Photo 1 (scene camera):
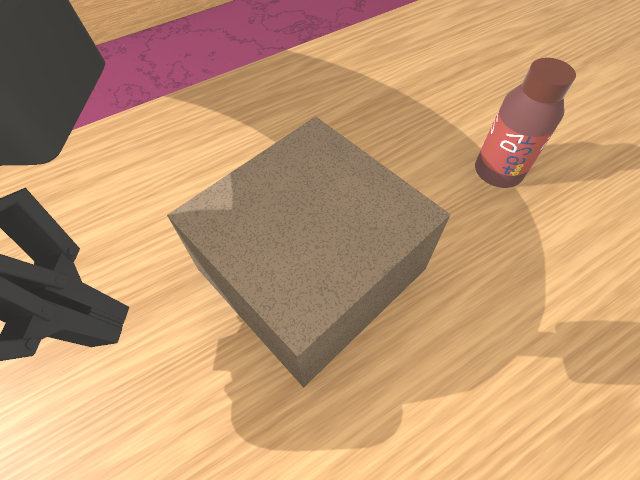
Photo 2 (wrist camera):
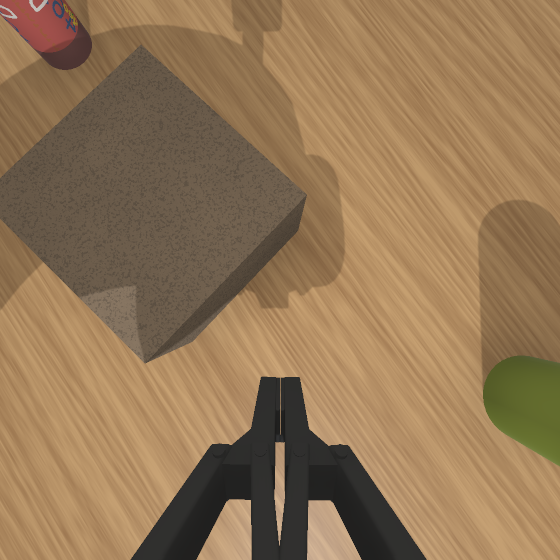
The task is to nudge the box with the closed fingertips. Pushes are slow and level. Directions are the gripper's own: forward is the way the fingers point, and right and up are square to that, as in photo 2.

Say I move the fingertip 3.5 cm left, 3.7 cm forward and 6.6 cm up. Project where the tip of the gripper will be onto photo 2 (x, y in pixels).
(216, 246)

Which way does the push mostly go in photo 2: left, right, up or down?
up

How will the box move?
It slides, and turns counterclockwise by about 10° (seen from above).

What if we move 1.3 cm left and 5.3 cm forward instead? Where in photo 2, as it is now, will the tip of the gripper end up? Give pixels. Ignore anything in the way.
(261, 331)

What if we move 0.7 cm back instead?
(280, 404)
